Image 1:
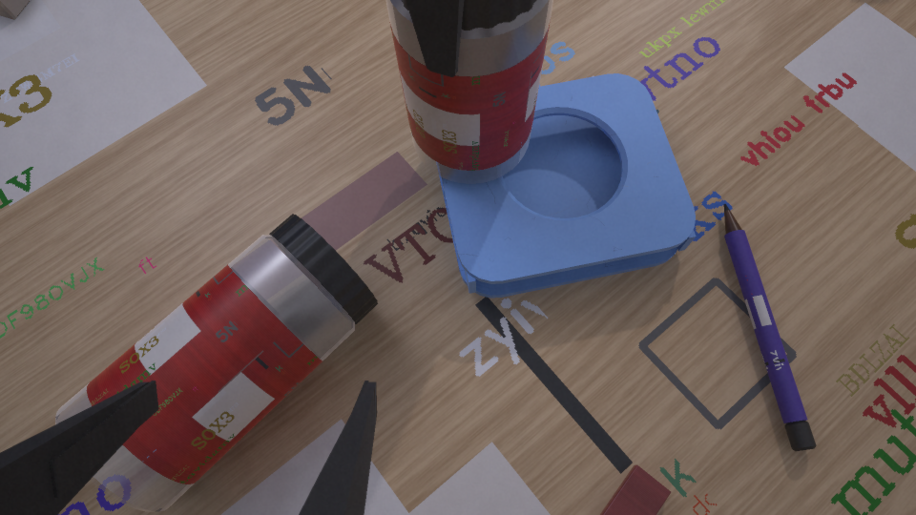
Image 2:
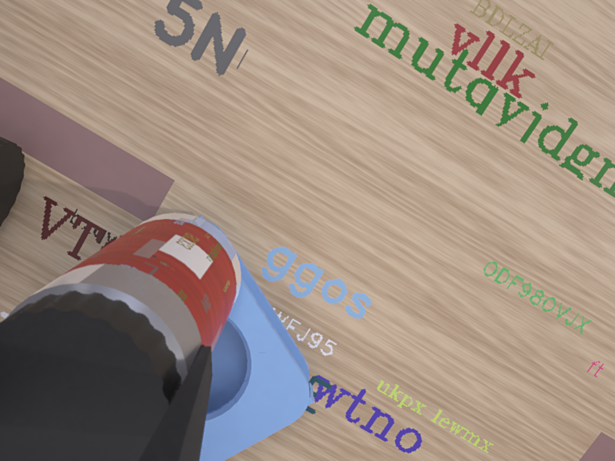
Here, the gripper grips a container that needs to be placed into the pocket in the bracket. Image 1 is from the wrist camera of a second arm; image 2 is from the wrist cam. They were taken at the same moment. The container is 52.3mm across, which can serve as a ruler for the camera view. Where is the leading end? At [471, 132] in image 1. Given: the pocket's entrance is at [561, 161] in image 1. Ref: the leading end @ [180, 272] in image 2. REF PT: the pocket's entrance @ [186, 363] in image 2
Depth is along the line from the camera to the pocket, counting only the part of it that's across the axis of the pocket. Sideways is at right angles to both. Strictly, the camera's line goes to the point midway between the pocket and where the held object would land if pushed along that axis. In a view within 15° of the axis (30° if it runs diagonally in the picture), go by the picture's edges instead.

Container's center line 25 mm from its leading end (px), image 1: [470, 100]
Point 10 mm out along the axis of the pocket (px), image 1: [564, 149]
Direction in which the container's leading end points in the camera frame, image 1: [0.01, 0.33, 0.94]
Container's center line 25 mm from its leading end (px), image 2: [163, 292]
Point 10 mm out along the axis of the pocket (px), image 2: [181, 373]
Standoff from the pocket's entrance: 2.6 mm
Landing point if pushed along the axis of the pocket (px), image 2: [181, 271]
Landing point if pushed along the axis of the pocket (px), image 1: [471, 136]
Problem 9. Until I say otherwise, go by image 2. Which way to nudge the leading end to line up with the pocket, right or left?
Right
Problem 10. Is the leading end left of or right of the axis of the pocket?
Left
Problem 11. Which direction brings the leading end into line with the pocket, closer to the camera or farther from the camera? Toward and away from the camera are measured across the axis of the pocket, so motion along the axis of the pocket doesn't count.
Farther
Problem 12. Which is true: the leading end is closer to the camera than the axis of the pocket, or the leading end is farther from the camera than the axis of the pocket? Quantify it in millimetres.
35.7 mm closer
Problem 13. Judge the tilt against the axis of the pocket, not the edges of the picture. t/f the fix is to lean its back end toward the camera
true
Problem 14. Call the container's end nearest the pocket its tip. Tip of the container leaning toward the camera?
Yes
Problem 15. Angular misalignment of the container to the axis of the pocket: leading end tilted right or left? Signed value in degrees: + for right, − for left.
+1
